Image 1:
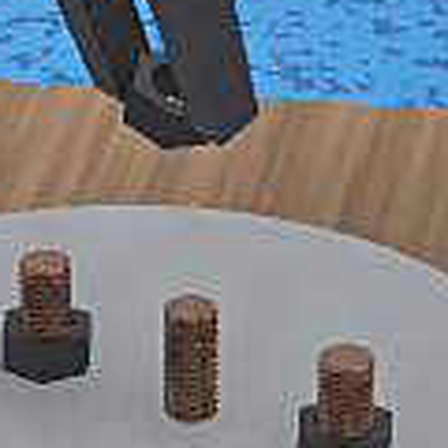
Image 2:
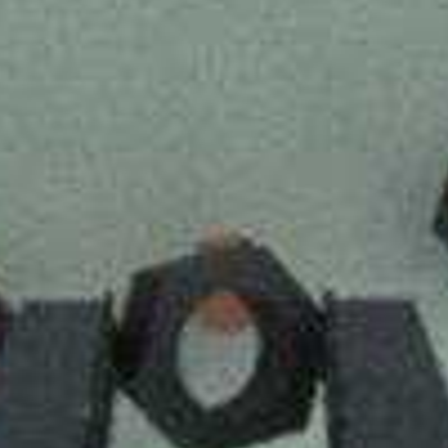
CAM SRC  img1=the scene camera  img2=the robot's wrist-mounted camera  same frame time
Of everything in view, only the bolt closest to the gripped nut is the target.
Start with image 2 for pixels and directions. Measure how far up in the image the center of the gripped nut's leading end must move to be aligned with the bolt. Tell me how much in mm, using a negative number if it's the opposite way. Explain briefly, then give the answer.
Leading end at x=201, y=346, bolt at x=227, y=286
Gap along the axis ≈ 31.1 mm
Pushed straight on, it lands at x=208, y=321
Its miss has a component of 35.3 px down in the image
Scale that way ≈ 12.17 px/mm
Offset = 35.3 / 12.17 = 2.9 mm
=> 2.9

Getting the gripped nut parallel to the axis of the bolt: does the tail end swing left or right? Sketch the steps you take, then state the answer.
Leading end at x=201, y=346
10 mm back along its center line: x=256, y=356
If it were straight, that would be at x=198, y=357
The difference has a component of 57.7 px right
At about 15.27 px/mm, that's 57.7 / 15.27 = 3.8 mm
Its tail end leans asin(3.8 / 10) = 22° that way, so its leading end points left
=> Left
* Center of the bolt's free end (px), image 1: x=190, y=306
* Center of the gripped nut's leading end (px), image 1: x=168, y=117
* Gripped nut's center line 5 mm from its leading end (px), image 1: x=177, y=91
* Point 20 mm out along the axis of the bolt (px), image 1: x=191, y=184
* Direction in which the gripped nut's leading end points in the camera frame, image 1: [-0.11, 0.69, 0.71]
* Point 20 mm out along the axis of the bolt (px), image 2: x=225, y=297
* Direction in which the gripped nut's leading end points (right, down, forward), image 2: [-0.37, -0.07, 0.93]
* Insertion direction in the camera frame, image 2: [0.01, -0.07, 1.00]
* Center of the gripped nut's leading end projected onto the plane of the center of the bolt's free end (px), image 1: x=168, y=309

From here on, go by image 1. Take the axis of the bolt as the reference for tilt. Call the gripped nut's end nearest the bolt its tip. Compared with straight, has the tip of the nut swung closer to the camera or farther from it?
farther

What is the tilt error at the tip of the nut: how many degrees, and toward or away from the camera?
17° away from the camera
